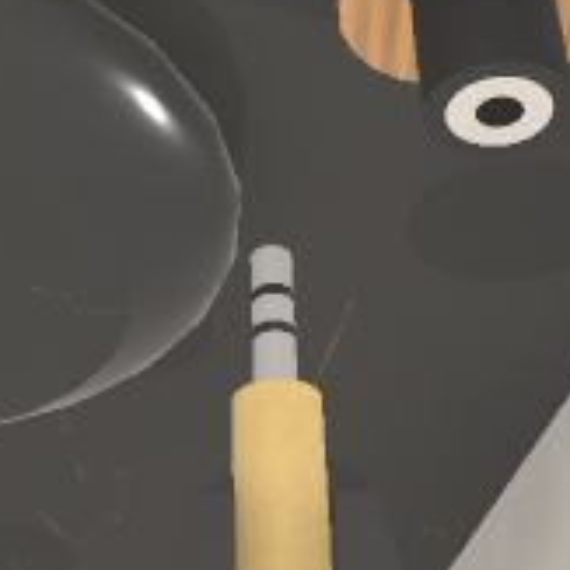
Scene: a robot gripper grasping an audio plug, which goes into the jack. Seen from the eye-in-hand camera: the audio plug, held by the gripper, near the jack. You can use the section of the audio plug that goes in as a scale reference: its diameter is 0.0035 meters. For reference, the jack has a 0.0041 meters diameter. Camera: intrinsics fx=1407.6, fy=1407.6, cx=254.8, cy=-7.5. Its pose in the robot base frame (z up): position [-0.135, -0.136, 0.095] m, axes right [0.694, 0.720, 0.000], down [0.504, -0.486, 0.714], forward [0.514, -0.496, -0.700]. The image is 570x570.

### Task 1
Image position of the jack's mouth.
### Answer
[499, 111]
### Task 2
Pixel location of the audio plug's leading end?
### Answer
[270, 252]
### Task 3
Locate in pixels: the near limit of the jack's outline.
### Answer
[499, 96]
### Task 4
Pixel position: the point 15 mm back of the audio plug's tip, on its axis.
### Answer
[277, 412]
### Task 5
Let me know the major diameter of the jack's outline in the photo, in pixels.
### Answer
49
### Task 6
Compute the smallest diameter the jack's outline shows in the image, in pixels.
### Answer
31
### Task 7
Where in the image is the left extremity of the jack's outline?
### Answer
[474, 113]
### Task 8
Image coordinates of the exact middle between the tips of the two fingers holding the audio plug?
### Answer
[282, 515]
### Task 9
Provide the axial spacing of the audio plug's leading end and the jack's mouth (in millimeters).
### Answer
6
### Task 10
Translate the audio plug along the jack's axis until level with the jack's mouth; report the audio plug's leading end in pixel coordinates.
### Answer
[270, 195]
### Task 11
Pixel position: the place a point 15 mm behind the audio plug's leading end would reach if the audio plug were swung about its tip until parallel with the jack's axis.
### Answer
[272, 411]
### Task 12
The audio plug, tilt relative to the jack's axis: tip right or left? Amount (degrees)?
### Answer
1° left
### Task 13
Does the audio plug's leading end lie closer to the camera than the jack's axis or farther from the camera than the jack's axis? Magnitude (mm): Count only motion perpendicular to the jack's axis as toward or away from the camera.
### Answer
9 mm farther
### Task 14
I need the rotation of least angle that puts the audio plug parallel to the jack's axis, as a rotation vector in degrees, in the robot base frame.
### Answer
[1, -2, 0]
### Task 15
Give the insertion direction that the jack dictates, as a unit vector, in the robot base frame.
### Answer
[0.00, 0.00, -1.00]
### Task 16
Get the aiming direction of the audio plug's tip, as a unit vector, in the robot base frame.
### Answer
[-0.03, -0.01, -1.00]
